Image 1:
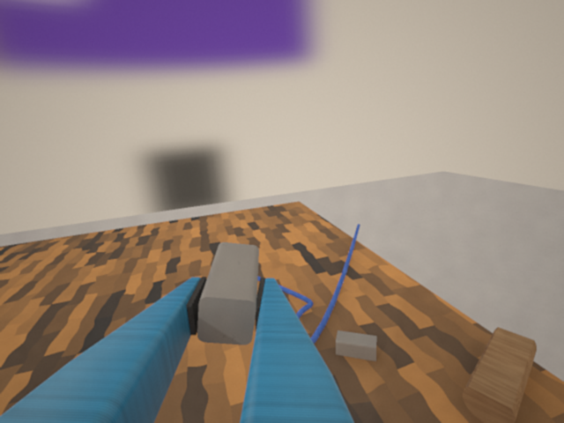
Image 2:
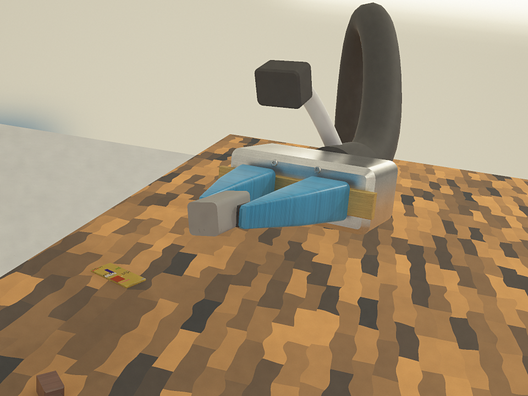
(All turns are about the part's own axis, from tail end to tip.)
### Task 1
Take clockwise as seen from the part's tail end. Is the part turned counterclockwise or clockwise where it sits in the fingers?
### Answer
Clockwise
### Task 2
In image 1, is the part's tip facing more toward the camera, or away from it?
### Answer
Away
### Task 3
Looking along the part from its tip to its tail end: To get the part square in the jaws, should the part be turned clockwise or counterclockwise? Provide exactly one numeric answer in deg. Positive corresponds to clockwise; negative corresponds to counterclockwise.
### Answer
+9
